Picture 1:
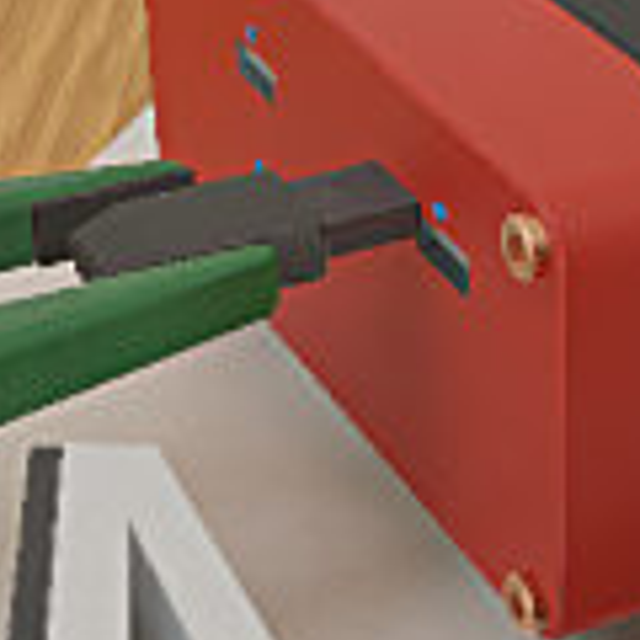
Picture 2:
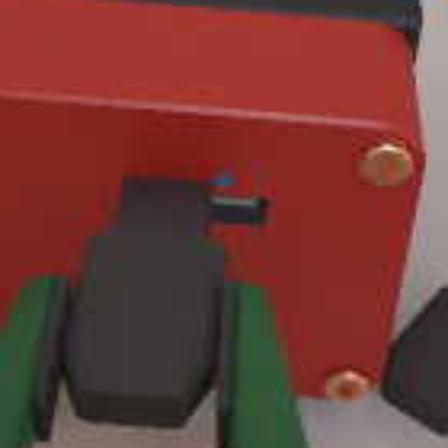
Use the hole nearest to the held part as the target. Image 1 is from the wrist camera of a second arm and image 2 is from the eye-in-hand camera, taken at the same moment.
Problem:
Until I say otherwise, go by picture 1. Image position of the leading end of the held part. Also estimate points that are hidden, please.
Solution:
(399, 196)
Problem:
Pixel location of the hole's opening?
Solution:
(442, 254)
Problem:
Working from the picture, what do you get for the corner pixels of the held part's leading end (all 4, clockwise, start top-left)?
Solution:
(376, 158), (420, 199), (422, 236), (378, 194)
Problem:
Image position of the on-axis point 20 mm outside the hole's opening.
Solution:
(272, 297)
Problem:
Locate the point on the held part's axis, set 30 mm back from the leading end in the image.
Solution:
(142, 260)
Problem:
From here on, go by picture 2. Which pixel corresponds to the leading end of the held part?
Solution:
(168, 190)
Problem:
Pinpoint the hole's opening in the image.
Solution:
(221, 209)
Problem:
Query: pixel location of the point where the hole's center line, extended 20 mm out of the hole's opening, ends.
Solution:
(211, 319)
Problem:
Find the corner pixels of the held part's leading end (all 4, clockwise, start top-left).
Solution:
(123, 174), (213, 180), (213, 205), (125, 199)
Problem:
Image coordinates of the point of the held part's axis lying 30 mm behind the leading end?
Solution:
(137, 367)
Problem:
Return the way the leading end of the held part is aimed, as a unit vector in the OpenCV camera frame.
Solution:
[0.09, -0.57, 0.82]
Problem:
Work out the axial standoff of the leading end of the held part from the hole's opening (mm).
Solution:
2 mm
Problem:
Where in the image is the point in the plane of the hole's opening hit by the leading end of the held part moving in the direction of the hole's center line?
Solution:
(169, 182)
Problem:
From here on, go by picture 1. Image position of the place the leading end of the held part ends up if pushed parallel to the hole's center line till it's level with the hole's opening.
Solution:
(412, 193)
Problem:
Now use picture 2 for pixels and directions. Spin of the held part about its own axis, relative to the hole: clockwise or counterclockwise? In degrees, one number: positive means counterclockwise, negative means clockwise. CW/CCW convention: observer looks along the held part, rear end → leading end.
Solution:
3
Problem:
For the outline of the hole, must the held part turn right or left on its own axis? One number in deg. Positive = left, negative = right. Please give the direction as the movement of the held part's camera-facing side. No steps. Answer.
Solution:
-3
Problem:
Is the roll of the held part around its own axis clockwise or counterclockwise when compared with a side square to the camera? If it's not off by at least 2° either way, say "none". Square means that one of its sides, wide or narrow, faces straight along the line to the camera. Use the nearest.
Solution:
Counterclockwise
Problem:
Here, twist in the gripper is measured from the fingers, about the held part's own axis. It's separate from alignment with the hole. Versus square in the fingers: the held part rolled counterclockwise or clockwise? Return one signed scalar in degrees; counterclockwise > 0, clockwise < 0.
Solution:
0
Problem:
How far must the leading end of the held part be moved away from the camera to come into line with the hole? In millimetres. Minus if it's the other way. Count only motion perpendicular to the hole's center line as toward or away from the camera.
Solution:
4
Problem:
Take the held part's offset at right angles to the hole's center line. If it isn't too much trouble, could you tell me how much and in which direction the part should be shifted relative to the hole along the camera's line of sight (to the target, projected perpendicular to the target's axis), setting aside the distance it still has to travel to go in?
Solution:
4 mm away from the camera
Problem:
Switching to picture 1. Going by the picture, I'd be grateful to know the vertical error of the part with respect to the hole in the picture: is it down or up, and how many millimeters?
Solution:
Up, 7 mm
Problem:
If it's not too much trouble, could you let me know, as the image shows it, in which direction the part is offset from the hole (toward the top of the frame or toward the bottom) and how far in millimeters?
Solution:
Toward the top of the frame, 7 mm
